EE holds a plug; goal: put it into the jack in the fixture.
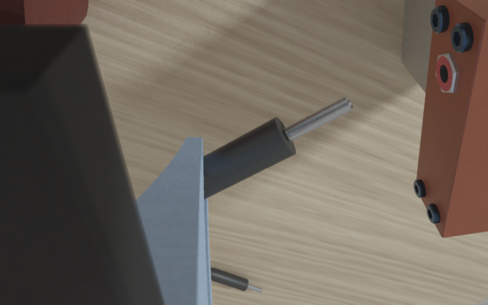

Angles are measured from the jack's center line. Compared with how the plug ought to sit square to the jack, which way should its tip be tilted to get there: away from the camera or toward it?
Away from the camera
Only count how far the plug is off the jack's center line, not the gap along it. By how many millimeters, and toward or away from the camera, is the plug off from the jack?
3 mm toward the camera.
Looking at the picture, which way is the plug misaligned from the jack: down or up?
Down
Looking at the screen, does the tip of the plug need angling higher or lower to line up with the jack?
Lower
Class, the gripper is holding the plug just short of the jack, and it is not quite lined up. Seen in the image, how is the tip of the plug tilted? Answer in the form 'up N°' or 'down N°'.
up 17.3°
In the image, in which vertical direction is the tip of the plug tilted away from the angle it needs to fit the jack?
Up
